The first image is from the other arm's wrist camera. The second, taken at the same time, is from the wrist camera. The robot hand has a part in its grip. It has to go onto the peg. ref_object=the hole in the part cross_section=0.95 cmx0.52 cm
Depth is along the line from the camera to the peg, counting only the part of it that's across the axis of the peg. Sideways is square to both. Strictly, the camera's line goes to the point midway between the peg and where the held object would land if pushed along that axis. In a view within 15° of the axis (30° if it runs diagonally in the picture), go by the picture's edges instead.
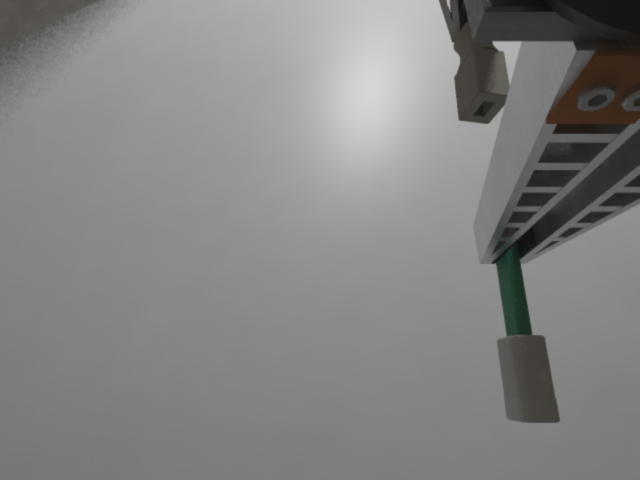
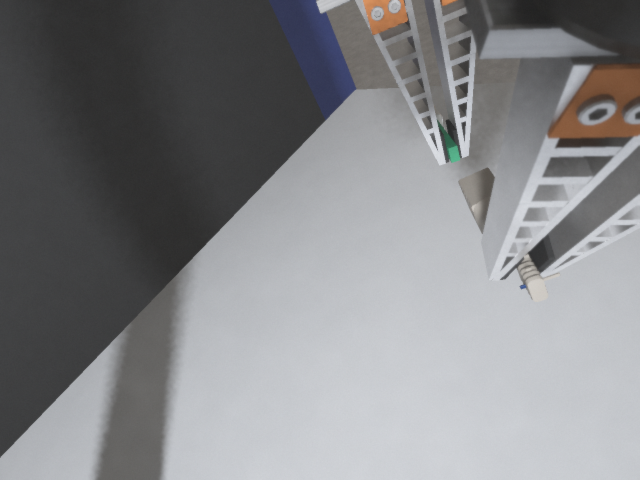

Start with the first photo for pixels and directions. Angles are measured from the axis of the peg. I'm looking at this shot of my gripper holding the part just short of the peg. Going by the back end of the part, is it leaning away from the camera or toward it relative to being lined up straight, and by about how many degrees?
Away from the camera, 3°

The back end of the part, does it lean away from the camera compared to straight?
Yes

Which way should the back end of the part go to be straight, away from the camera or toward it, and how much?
Toward the camera, 3 degrees.
